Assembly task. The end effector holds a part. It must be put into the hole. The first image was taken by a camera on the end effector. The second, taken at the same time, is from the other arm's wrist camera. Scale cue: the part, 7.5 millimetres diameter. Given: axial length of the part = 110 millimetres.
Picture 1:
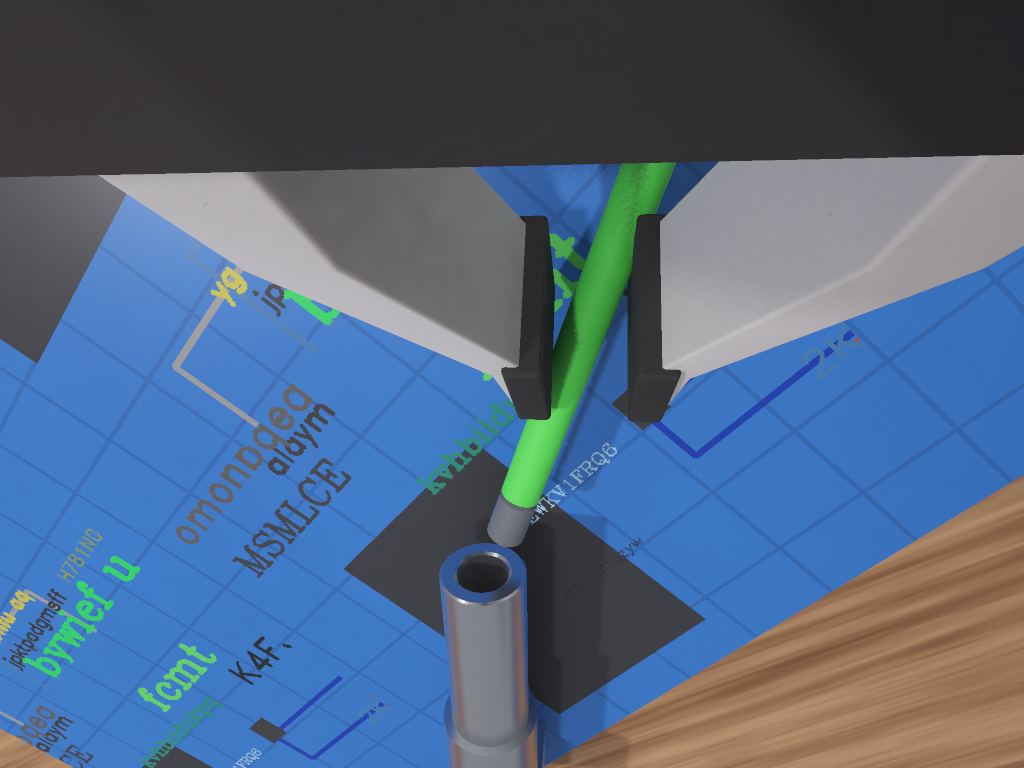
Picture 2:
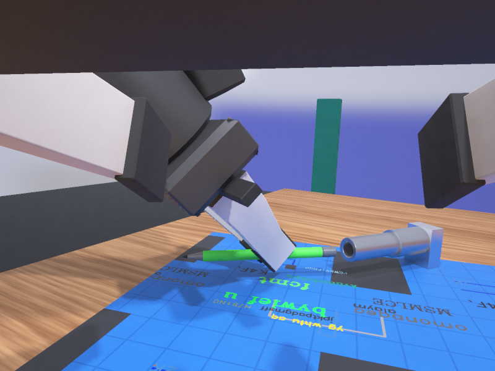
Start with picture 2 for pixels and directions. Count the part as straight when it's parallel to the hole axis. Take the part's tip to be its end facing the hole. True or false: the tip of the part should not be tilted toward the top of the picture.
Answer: False

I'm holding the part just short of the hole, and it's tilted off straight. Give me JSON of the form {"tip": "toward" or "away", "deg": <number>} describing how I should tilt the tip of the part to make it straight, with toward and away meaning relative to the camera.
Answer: {"tip": "away", "deg": 17}

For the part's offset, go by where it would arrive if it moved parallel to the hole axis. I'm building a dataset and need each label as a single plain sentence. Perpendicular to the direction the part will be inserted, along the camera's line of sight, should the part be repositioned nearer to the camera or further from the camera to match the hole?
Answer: It should be repositioned nearer to the camera.
